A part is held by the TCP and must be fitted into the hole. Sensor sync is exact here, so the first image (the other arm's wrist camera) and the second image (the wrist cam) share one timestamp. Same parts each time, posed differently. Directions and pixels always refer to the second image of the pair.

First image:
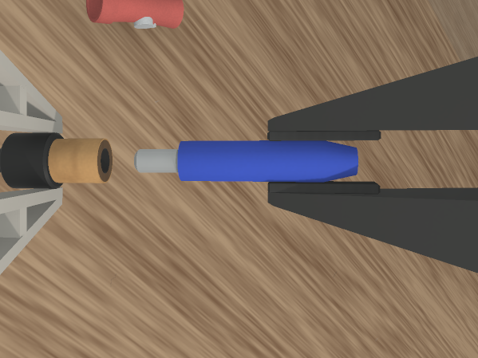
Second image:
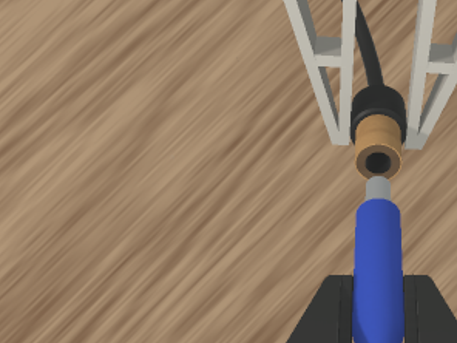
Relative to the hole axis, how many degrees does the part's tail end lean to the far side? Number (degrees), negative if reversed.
0

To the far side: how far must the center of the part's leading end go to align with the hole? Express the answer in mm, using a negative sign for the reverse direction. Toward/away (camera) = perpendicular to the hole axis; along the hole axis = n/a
0.0

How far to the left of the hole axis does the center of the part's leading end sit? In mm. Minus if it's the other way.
0.0
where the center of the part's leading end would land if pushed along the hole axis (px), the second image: [378, 163]
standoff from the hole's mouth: 7.8 mm

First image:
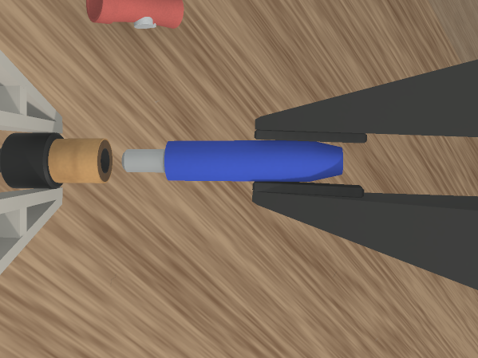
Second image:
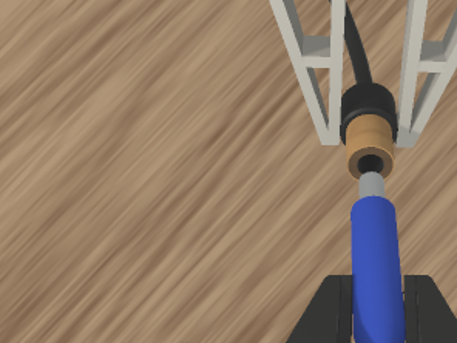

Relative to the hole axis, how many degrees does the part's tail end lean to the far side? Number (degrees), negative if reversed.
0

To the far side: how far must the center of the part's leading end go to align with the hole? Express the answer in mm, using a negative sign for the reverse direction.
-0.2
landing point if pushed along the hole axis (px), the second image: [370, 165]
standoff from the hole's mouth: 4.8 mm
